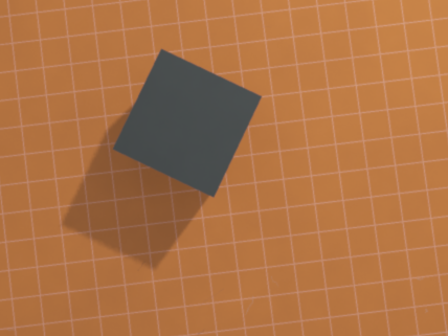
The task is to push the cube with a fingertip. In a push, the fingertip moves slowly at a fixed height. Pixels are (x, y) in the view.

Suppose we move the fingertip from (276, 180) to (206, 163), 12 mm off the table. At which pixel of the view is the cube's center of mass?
(189, 126)

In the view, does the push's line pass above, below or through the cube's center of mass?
Below it

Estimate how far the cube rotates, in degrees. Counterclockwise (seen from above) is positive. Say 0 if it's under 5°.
-26
